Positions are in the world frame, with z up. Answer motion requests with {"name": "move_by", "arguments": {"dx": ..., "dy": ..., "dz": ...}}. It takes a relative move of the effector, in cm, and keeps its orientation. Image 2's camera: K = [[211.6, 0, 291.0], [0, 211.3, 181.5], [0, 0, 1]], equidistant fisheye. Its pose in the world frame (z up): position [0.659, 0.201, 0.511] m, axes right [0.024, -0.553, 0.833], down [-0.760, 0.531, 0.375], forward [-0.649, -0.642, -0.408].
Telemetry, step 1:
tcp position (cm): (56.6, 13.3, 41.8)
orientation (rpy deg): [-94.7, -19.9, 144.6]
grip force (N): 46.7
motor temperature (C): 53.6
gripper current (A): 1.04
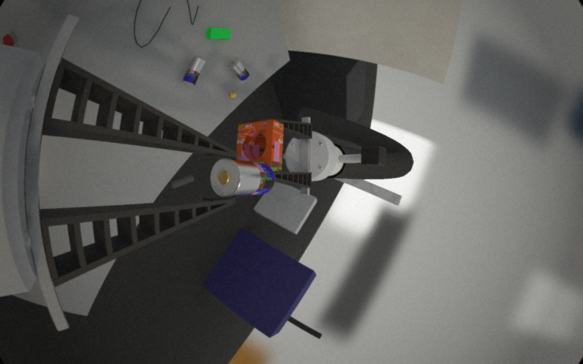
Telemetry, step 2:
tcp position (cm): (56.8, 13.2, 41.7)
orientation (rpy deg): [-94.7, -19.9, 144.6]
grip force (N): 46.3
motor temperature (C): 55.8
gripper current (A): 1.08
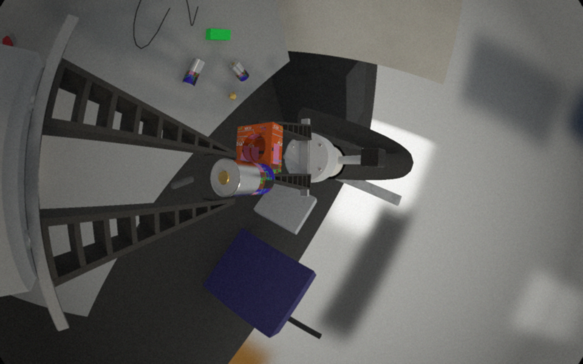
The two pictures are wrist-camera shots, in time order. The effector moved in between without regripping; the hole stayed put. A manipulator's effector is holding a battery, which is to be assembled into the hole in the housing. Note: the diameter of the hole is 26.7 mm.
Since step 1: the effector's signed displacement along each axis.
(0.2, -0.1, -0.1)

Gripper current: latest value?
1.08 A
